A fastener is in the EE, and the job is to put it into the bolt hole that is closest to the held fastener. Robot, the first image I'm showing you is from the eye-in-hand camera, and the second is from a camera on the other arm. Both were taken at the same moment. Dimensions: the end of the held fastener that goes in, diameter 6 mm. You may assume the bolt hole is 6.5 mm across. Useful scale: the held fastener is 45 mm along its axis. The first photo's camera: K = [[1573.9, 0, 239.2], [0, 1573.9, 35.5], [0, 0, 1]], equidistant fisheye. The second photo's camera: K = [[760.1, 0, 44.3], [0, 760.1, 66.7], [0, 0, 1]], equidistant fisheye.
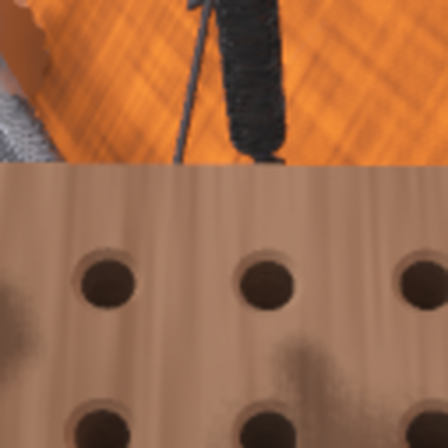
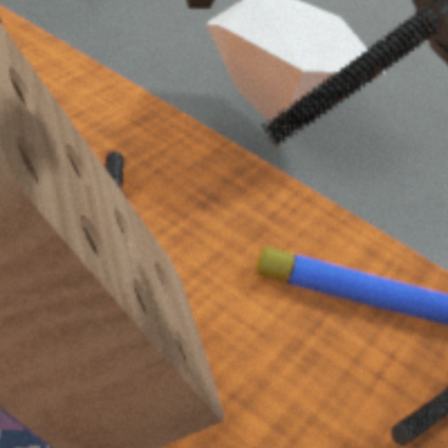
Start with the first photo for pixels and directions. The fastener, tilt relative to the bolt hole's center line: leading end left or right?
right
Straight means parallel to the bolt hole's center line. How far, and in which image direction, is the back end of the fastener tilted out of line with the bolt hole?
4° to the left
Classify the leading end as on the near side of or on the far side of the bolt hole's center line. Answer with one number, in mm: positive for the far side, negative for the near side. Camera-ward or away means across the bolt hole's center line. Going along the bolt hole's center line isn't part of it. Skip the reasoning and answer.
+2.0
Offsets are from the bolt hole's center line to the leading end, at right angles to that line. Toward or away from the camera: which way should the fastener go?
Toward the camera
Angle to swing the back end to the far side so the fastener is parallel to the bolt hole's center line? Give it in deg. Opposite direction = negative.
-5
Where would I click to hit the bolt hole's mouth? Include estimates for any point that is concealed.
(267, 282)
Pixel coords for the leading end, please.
(258, 135)
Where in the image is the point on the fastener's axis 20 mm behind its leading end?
(247, 14)
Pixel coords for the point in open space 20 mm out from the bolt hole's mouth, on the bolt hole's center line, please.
(272, 208)
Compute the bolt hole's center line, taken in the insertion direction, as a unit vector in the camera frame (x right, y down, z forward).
[-0.01, 0.53, 0.84]
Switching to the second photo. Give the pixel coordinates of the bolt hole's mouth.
(124, 227)
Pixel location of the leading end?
(268, 136)
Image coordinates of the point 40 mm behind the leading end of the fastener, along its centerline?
(433, 17)
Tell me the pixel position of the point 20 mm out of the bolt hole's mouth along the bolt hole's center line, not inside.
(217, 179)
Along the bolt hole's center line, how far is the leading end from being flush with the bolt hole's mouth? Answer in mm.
32.4 mm
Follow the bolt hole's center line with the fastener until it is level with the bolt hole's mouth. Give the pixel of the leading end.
(118, 214)
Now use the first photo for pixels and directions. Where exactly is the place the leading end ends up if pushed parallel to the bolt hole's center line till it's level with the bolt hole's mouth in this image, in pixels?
(253, 266)
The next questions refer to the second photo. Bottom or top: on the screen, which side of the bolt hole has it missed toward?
top
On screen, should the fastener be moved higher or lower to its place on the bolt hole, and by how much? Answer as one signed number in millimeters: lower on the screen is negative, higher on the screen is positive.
-2.7 mm
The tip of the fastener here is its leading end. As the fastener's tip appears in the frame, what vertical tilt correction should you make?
Tip tilted up
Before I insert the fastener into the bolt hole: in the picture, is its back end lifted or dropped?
Lifted
